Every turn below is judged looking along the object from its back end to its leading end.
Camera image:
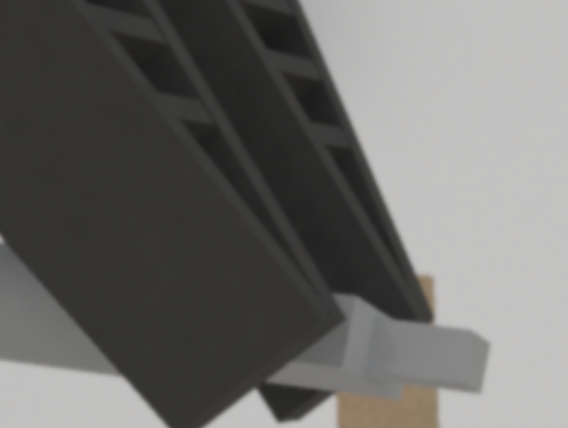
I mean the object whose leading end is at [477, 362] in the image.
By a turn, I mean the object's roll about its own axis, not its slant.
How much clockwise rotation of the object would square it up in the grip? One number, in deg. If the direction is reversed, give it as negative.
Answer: 14.2

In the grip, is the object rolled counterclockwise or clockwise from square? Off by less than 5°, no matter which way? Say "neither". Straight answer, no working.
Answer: Counterclockwise
